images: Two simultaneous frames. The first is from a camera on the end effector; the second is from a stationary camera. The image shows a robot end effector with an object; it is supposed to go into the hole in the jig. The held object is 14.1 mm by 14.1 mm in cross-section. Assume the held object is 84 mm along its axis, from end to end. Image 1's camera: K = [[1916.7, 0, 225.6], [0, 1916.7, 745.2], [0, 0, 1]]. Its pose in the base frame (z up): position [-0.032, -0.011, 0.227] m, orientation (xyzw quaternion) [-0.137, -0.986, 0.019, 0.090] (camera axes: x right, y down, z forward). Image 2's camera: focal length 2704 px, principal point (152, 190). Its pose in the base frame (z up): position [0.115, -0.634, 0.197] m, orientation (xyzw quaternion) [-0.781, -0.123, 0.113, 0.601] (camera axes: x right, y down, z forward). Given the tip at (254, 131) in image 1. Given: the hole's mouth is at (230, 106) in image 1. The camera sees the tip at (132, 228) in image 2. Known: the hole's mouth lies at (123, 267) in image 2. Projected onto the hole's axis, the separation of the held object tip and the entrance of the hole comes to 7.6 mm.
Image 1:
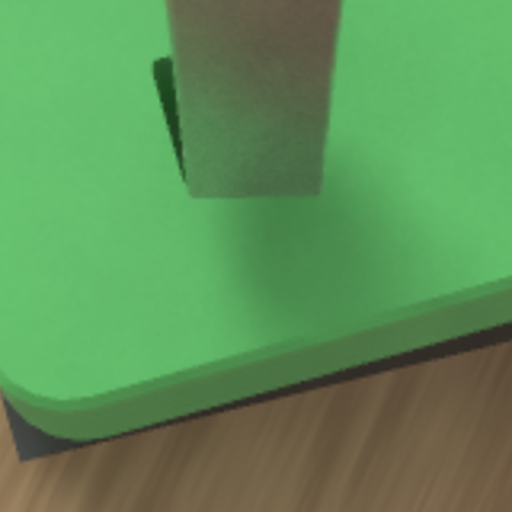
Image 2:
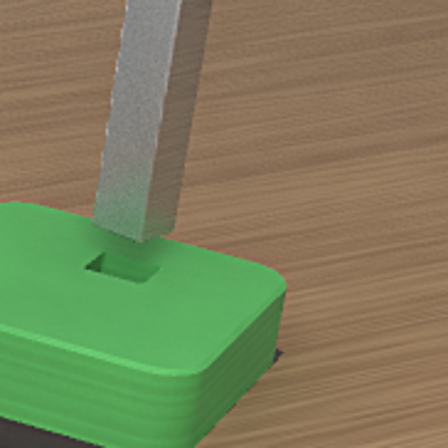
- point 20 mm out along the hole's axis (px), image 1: (227, 36)
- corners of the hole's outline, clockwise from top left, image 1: (149, 61), (276, 24), (312, 151), (185, 188)
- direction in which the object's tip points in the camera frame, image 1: [0.02, 0.01, 1.00]
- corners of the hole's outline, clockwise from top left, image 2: (82, 268), (104, 251), (163, 266), (142, 284)
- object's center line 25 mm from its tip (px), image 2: (149, 123)
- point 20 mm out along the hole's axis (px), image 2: (136, 184)
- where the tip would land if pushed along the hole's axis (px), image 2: (127, 259)
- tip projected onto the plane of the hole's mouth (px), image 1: (254, 154)

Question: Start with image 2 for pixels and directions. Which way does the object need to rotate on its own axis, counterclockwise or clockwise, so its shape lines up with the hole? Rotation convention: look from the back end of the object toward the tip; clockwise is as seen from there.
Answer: counterclockwise

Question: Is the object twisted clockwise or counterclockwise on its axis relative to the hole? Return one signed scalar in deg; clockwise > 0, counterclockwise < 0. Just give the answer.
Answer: 15

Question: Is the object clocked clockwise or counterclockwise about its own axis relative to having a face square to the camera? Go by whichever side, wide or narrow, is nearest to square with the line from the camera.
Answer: clockwise

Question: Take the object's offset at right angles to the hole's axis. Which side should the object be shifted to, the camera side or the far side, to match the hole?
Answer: The camera side, 5.8 mm.

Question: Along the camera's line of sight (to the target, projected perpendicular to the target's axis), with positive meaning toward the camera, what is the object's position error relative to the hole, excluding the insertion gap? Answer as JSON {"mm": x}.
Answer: {"mm": -5.8}

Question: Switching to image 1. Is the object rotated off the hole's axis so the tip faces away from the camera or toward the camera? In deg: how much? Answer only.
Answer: 0°

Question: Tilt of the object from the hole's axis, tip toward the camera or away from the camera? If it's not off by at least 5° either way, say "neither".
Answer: neither
